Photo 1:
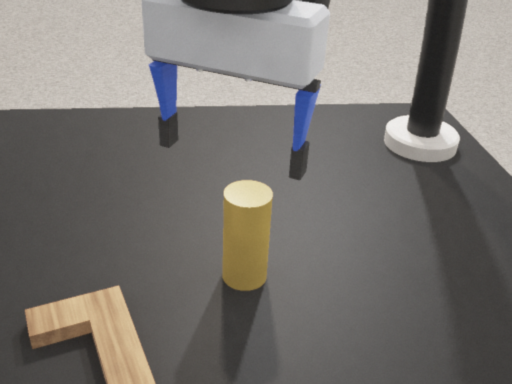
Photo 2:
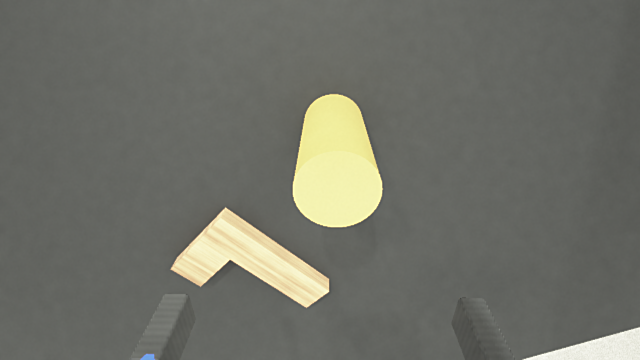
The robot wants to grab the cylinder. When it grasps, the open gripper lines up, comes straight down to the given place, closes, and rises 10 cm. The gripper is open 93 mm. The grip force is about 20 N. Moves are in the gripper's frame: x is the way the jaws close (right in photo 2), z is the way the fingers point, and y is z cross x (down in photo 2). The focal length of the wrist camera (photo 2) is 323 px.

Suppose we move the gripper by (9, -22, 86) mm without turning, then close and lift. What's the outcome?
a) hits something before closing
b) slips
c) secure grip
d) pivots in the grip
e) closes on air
c

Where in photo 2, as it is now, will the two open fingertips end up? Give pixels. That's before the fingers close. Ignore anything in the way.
(256, 150) and (425, 151)

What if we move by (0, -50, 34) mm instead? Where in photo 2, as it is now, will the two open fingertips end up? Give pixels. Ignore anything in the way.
(199, 139) and (450, 141)
